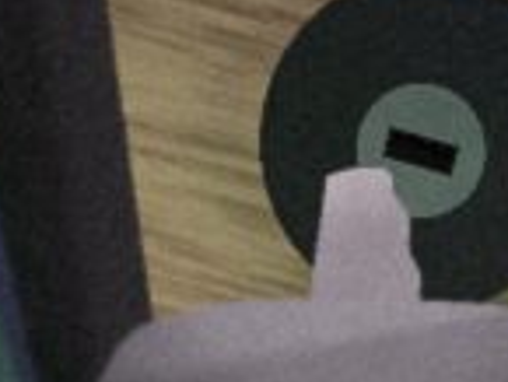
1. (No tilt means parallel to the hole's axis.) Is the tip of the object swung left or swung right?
It's swung left.
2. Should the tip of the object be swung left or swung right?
It should be swung right.
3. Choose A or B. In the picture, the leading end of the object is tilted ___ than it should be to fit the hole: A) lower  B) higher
B
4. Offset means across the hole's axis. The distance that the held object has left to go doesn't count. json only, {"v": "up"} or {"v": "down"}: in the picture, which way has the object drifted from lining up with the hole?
{"v": "up"}
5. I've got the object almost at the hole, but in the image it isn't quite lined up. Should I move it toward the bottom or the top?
bottom
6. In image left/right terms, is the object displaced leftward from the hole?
Yes
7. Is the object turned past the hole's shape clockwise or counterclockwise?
counterclockwise
